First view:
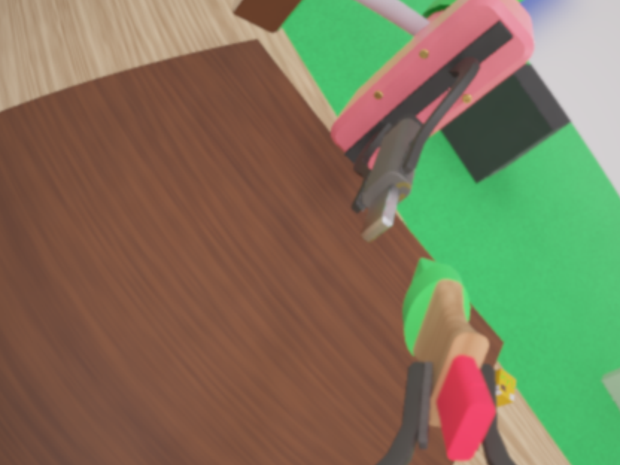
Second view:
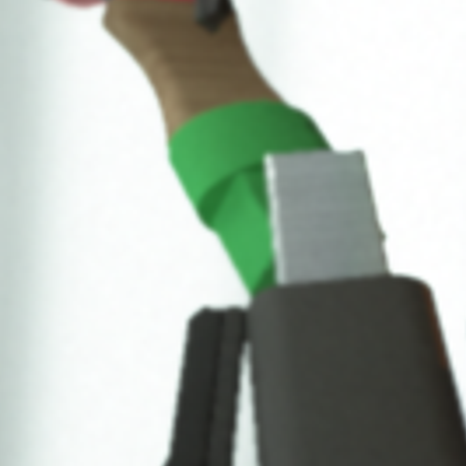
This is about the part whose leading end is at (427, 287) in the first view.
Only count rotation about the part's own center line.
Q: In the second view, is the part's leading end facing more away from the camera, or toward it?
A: toward
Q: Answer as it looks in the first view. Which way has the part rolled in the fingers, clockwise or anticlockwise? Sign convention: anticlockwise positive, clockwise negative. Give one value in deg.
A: -18.1
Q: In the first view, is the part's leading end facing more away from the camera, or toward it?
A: away
